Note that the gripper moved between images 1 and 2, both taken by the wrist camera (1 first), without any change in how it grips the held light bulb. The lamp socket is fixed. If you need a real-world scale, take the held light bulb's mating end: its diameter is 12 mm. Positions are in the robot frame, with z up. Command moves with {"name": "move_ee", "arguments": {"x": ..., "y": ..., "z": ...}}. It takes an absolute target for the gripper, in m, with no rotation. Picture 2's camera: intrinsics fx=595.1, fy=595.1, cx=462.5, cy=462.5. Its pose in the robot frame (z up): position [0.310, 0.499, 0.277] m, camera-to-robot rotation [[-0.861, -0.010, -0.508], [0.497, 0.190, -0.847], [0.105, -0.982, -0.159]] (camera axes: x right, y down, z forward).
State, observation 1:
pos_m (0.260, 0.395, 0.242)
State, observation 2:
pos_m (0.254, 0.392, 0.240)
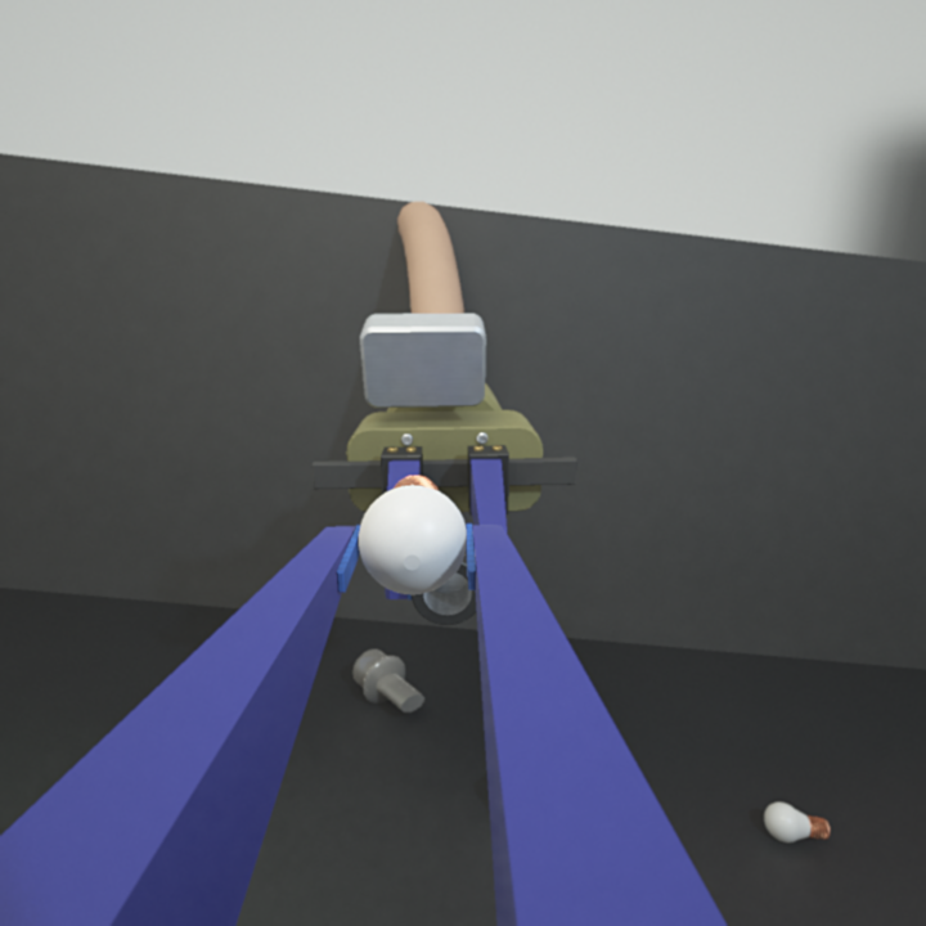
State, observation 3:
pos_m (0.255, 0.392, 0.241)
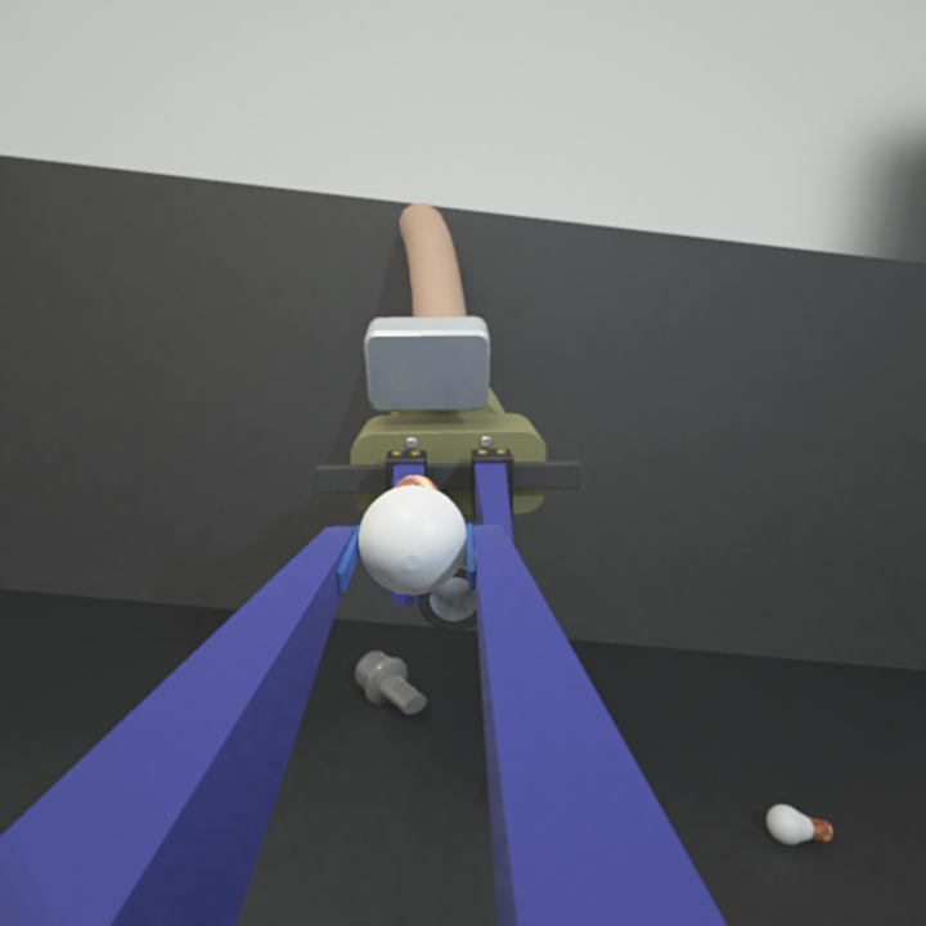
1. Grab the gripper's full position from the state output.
(0.255, 0.392, 0.241)

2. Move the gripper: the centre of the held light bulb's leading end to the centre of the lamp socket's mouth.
{"name": "move_ee", "arguments": {"x": 0.241, "y": 0.393, "z": 0.214}}

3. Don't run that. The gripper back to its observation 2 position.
{"name": "move_ee", "arguments": {"x": 0.254, "y": 0.392, "z": 0.240}}
